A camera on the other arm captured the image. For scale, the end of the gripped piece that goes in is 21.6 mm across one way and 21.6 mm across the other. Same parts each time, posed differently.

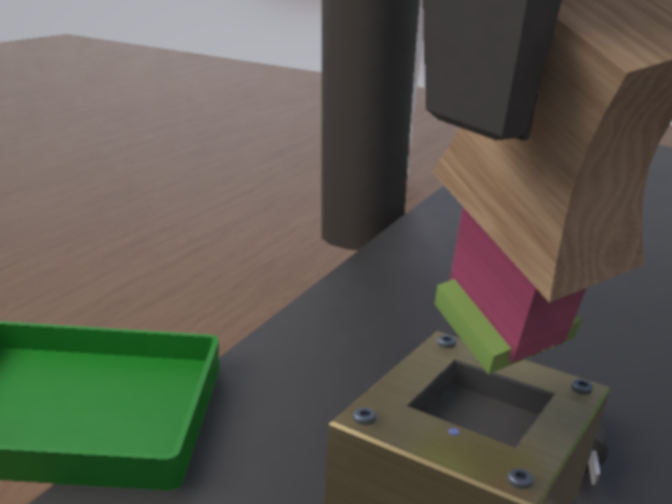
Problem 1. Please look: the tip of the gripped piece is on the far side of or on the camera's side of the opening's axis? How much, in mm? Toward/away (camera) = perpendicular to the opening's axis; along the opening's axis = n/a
far side, 5.4 mm
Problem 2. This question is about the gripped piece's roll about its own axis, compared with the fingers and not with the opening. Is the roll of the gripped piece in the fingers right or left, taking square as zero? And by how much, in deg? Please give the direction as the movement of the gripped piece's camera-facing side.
left, 4 degrees
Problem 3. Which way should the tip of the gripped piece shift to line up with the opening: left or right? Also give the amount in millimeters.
left, 0.8 mm

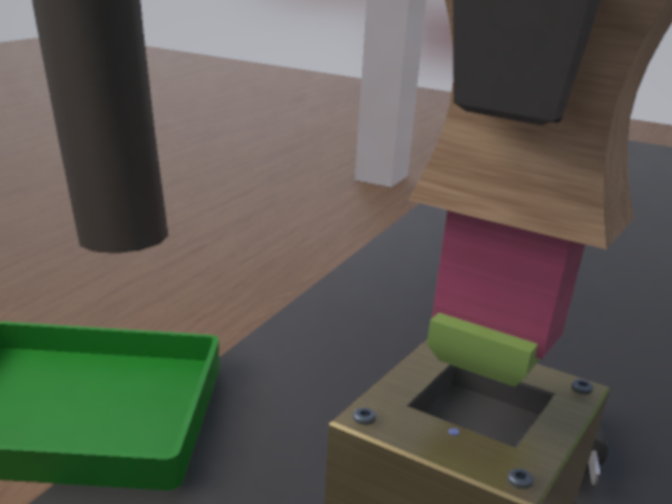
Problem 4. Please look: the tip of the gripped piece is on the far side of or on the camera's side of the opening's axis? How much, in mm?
0.0 mm
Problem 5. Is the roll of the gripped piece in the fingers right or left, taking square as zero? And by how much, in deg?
0 degrees
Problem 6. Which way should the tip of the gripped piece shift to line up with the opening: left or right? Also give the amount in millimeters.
0.0 mm

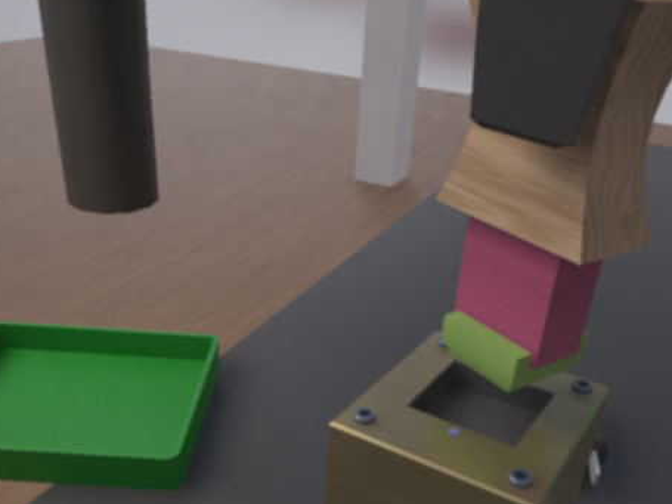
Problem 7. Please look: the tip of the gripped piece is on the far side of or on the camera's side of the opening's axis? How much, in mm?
far side, 3.7 mm
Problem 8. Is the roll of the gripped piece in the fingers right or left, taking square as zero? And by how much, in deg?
left, 24 degrees
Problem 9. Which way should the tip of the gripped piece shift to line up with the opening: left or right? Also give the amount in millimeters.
left, 3.8 mm

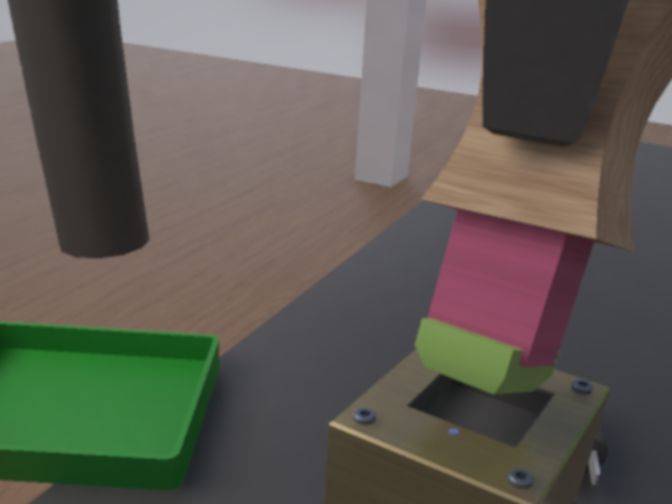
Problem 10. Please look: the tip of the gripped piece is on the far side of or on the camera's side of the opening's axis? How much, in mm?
camera's side, 6.3 mm
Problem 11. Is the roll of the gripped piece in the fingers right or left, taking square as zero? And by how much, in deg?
left, 16 degrees
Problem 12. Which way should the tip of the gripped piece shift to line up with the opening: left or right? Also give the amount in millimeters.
right, 1.7 mm

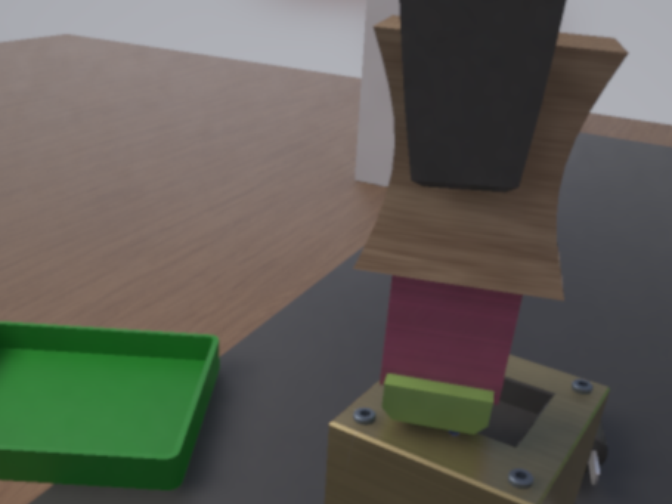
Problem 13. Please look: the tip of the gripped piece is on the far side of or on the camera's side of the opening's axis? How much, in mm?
camera's side, 8.1 mm
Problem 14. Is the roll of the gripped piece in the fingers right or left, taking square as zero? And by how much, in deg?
0 degrees
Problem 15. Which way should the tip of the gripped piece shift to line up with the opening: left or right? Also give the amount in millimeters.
right, 9.7 mm

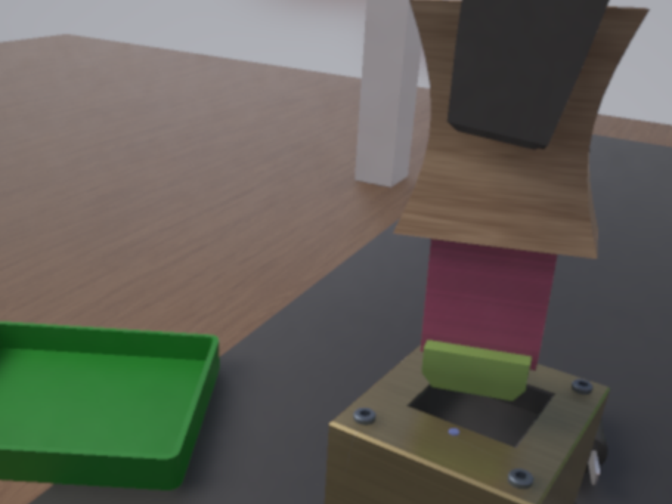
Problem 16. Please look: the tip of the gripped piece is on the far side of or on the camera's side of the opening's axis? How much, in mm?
far side, 0.7 mm
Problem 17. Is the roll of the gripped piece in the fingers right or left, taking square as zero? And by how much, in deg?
left, 1 degree
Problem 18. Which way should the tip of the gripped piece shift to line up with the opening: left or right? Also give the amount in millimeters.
right, 2.1 mm

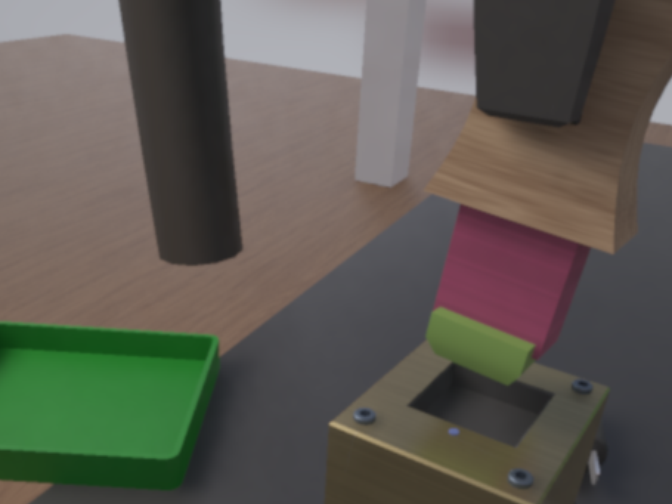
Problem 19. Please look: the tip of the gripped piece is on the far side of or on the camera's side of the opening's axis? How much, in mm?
far side, 1.9 mm
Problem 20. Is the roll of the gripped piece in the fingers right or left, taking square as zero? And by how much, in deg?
right, 5 degrees
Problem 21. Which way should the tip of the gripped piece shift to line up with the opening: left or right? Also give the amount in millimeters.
right, 1.1 mm
